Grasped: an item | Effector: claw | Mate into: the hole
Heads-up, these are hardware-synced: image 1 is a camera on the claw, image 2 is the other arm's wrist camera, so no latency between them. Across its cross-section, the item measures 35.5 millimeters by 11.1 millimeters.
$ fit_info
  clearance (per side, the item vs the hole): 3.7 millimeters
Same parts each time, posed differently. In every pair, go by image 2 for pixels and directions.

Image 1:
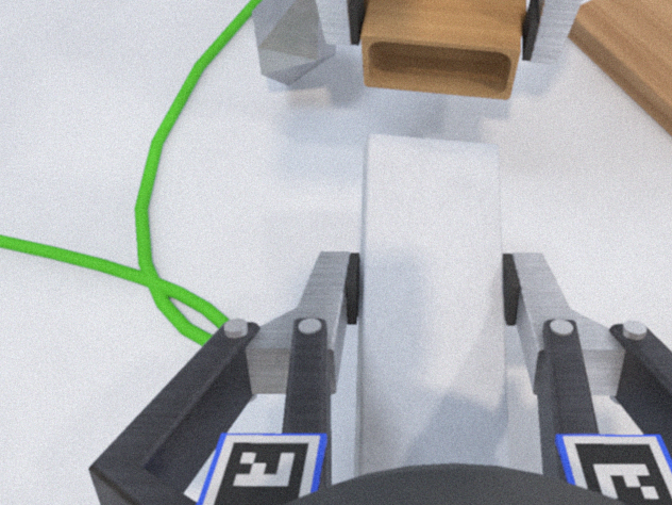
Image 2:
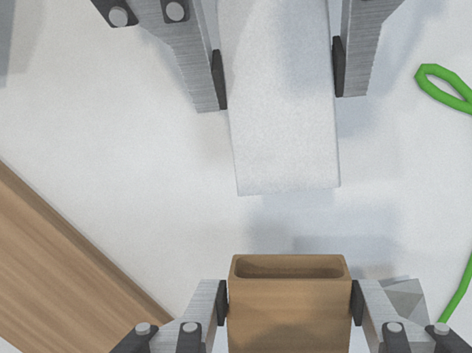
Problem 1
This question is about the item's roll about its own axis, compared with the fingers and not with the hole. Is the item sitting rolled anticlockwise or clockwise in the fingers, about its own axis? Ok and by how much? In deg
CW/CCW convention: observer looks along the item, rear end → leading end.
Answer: clockwise, 11.6°
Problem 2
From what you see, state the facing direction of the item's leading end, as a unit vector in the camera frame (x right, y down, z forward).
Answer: [0.10, 0.98, 0.18]

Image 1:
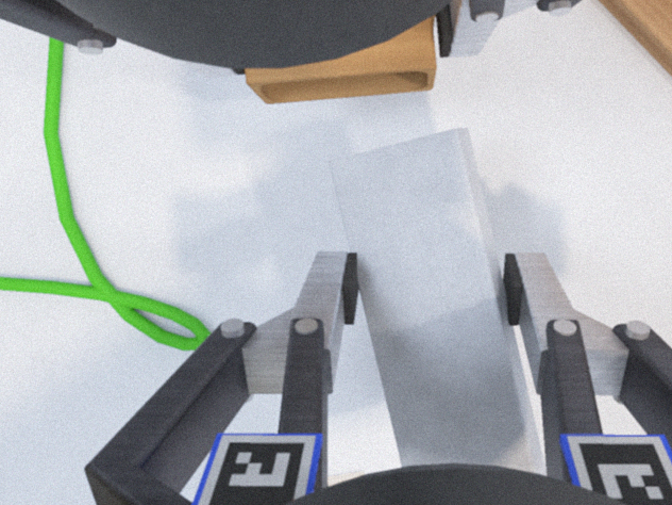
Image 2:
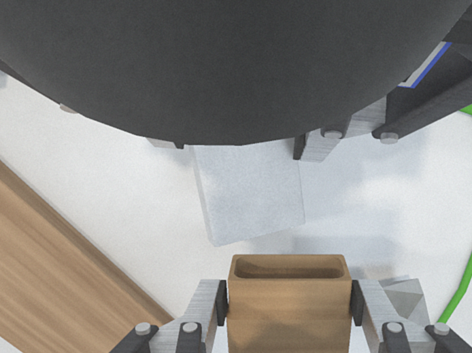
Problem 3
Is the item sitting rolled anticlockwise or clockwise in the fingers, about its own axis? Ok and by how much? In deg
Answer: anticlockwise, 21.5°
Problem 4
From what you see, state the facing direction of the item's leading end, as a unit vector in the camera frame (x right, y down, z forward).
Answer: [0.14, 0.93, 0.33]

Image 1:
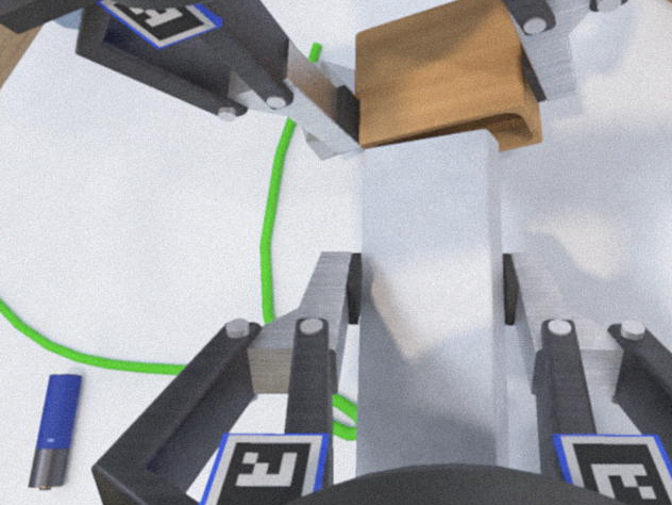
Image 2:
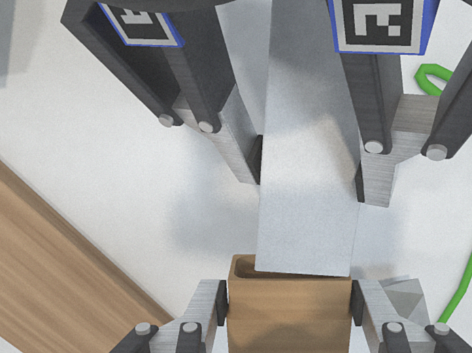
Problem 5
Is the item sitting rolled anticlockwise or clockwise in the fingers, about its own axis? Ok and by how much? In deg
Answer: anticlockwise, 25.1°
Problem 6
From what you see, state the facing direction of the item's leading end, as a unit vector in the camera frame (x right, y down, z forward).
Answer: [-0.08, 0.93, 0.35]

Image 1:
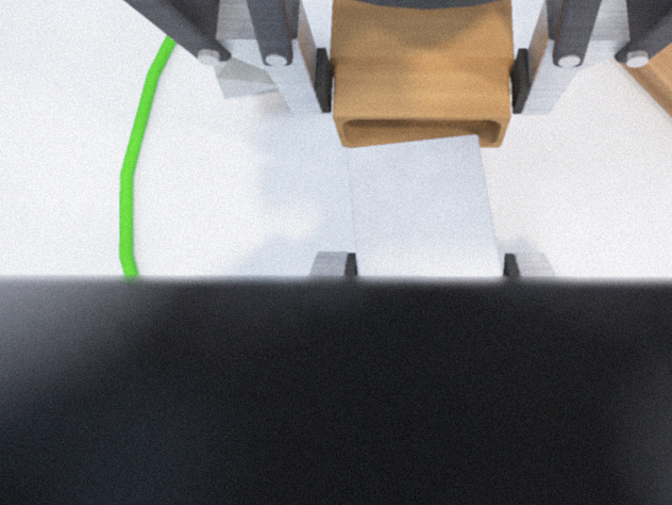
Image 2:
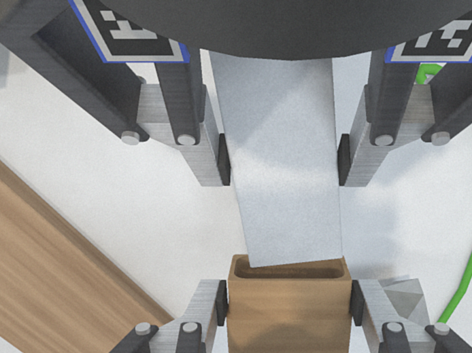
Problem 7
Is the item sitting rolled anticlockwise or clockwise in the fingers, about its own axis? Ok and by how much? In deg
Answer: anticlockwise, 0.3°
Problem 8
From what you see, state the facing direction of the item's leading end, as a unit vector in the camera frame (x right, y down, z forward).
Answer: [0.13, 0.86, 0.50]

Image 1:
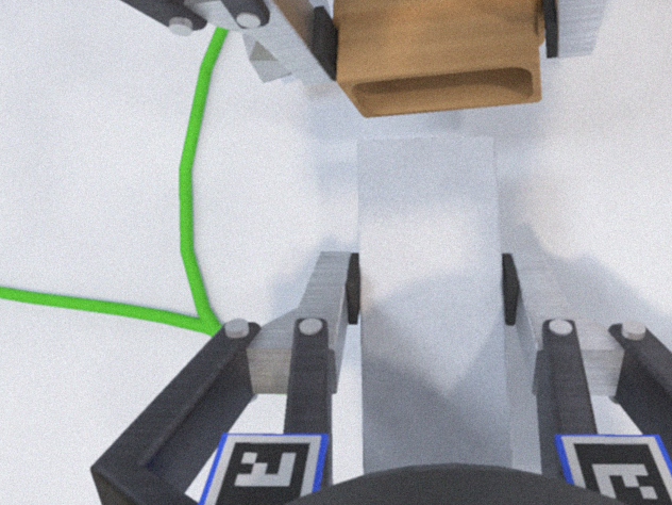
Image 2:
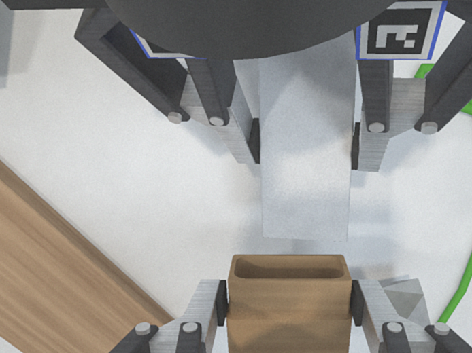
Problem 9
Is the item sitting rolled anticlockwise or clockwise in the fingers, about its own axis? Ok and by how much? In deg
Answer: anticlockwise, 1.6°
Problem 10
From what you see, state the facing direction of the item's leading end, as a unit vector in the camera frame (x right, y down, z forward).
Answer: [0.01, 0.94, 0.34]
